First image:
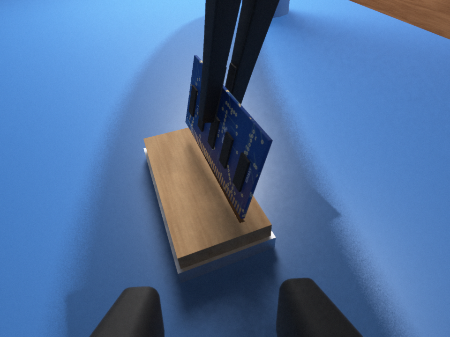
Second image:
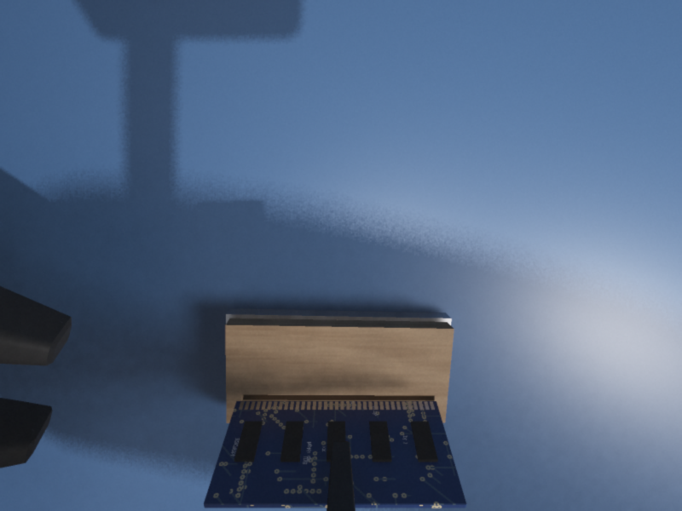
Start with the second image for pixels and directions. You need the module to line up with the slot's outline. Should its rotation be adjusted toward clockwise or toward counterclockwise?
It should be adjusted toward clockwise.
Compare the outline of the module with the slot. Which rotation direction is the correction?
Clockwise
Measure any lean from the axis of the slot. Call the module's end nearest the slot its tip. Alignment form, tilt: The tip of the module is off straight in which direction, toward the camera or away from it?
The tip is off straight by 14° toward the camera.
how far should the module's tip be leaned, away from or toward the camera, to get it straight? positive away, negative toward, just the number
+14°
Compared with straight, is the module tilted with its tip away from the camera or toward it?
It's tilted with its tip toward the camera.
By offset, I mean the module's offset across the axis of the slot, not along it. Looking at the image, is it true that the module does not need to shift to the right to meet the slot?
No
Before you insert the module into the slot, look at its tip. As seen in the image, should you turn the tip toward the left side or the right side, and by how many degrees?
The left side, 5 degrees
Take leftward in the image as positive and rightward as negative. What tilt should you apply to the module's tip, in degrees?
5°
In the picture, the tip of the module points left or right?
right
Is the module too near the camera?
Yes
